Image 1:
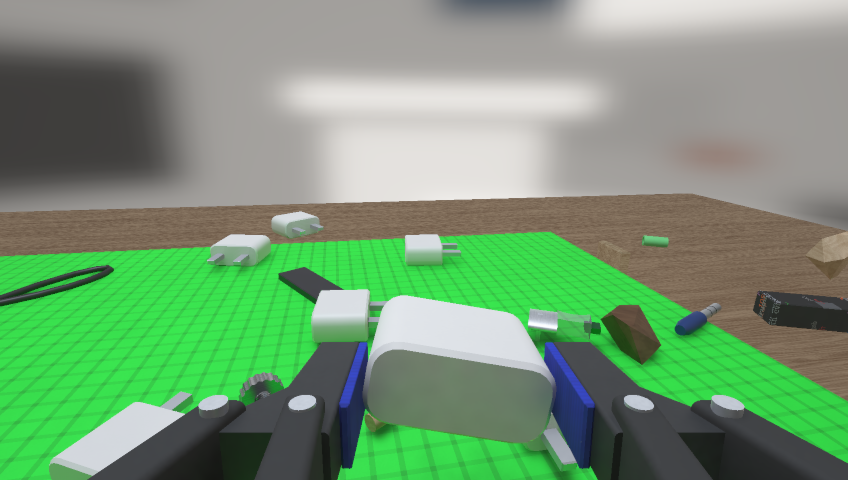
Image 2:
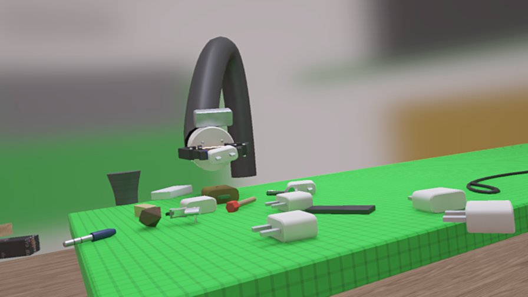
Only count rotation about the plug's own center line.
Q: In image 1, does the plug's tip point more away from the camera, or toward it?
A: away
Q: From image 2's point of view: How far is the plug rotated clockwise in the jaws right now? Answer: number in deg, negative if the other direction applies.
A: -10.0
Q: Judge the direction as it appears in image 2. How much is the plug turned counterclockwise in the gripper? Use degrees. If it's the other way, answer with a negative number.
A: 10.0
